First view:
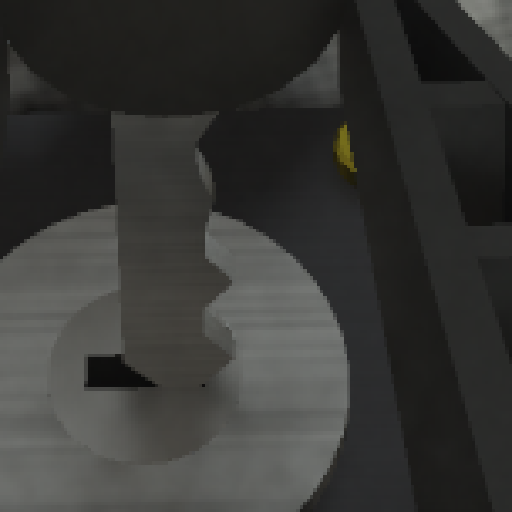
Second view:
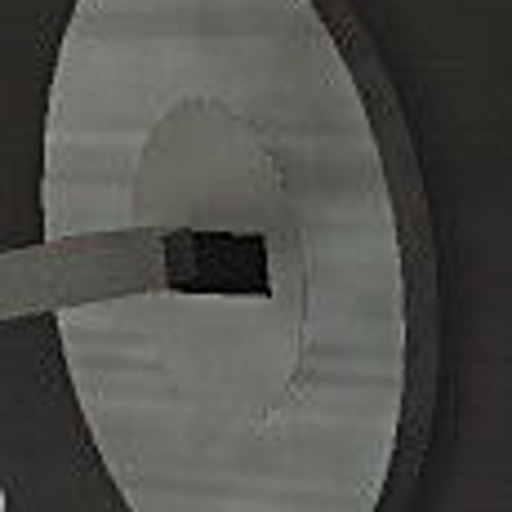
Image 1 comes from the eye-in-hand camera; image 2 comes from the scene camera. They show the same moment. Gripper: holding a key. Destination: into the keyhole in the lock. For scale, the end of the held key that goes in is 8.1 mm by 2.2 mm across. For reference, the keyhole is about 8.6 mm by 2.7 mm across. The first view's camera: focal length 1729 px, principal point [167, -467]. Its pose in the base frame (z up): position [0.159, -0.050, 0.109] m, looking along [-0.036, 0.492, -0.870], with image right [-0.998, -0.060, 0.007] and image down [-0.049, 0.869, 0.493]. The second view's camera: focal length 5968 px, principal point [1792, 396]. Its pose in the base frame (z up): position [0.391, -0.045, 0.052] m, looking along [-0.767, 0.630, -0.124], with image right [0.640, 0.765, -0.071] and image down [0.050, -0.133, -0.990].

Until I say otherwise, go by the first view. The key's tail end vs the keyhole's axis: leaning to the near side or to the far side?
far side
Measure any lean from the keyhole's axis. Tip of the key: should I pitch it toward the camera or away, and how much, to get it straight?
Away, 3°
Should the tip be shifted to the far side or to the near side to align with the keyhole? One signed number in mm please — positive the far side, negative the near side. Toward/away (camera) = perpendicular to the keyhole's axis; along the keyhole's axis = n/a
0.6
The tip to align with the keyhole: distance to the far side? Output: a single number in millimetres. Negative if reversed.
0.6
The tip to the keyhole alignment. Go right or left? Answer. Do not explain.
left
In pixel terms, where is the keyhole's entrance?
[144, 371]
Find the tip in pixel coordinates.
[180, 375]
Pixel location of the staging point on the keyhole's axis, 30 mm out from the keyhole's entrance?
[131, 72]
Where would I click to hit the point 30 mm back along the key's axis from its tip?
[172, 60]
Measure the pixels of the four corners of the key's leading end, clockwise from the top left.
[163, 362], [197, 361], [198, 388], [164, 389]
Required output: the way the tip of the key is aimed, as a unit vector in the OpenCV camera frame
[0.02, 0.89, 0.45]
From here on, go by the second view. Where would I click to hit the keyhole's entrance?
[216, 263]
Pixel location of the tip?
[180, 250]
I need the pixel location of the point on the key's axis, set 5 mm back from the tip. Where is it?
[74, 269]
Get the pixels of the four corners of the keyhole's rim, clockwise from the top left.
[162, 229], [265, 233], [272, 297], [168, 291]
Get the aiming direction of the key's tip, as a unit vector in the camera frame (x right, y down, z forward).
[0.71, -0.18, 0.68]
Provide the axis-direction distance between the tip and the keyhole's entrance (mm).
0.2 mm
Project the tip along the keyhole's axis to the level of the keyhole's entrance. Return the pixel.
[184, 249]
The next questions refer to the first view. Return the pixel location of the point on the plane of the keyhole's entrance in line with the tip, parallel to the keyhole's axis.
[180, 377]
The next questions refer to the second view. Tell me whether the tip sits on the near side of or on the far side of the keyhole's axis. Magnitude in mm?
far side, 2.5 mm
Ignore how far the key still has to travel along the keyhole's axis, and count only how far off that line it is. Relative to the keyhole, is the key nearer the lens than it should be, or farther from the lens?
Farther
